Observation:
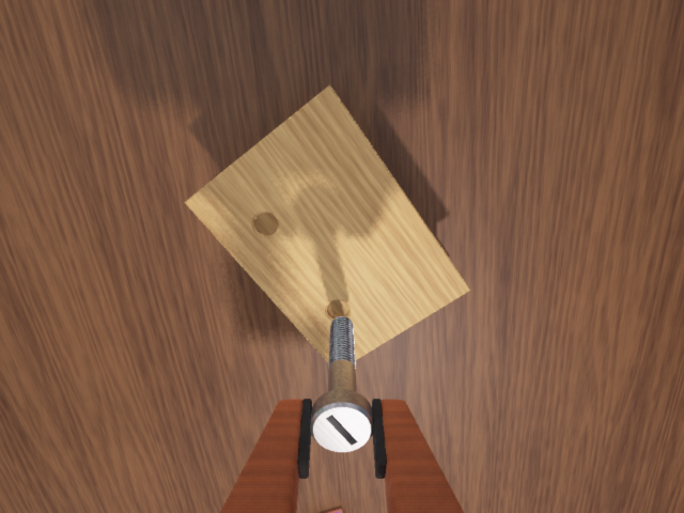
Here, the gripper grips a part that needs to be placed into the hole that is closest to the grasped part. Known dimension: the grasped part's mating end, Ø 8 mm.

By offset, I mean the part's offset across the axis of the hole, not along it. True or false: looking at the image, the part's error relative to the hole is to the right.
True
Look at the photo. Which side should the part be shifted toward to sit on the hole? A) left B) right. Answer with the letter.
A
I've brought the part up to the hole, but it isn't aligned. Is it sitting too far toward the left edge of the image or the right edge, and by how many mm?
The right edge, 1 mm
